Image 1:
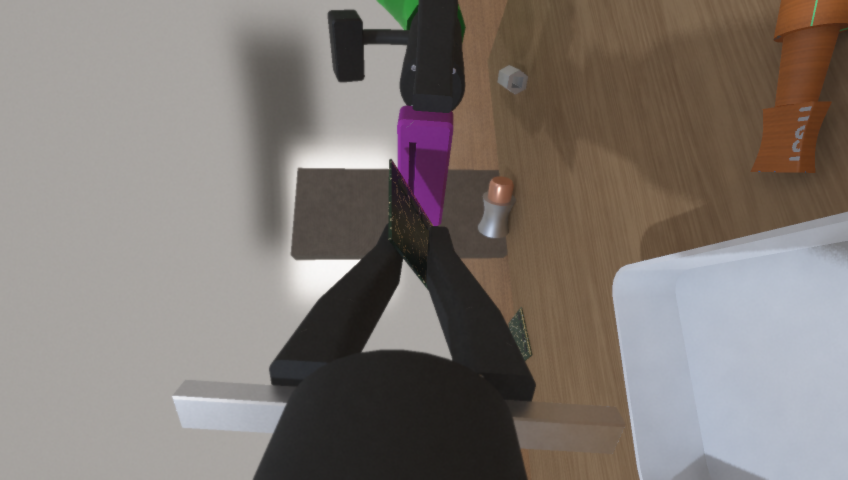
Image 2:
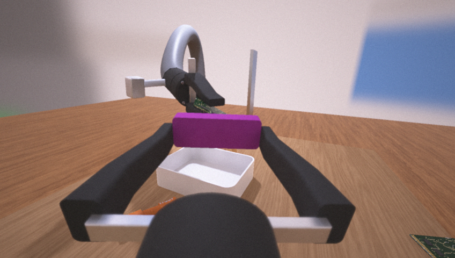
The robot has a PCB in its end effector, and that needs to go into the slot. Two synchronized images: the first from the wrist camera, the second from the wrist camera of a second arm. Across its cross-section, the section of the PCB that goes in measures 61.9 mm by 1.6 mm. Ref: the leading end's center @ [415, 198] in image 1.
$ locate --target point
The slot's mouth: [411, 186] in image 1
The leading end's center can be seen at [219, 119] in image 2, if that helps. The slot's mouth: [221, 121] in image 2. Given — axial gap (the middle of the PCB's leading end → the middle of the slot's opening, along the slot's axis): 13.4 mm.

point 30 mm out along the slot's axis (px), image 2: [221, 112]
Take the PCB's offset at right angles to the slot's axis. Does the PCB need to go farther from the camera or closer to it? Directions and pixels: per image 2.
Closer to the camera, by 3.0 mm.
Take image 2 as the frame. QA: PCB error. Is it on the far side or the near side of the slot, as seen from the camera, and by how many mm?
Far side, 3.0 mm
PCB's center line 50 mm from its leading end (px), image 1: [420, 261]
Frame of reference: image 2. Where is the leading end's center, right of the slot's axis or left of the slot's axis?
left
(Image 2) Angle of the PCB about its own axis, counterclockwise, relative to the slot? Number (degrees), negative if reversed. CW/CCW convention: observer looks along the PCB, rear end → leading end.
27.8
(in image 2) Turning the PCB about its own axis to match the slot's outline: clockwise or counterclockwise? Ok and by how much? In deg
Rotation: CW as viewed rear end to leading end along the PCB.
clockwise, 27.8 degrees
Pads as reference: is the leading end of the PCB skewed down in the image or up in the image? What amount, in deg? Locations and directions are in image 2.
up, 6.1 degrees
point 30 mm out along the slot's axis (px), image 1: [408, 221]
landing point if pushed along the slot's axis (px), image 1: [416, 183]
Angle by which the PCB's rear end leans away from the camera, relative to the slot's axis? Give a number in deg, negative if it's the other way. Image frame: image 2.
6.1
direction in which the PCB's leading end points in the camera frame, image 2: [0.11, 0.30, -0.95]
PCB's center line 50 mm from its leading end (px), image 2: [216, 110]
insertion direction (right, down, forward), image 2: [0.03, 0.40, -0.92]
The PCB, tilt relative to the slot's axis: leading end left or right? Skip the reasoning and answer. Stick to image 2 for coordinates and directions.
right
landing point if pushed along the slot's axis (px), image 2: [219, 124]
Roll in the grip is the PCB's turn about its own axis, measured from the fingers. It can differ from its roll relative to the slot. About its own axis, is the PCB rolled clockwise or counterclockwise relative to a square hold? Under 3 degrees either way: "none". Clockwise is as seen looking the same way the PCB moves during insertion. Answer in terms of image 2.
counterclockwise
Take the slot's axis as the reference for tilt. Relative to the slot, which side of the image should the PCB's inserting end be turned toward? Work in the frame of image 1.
Right
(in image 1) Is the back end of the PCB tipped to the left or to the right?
right
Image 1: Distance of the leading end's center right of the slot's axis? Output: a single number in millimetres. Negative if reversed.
2.9
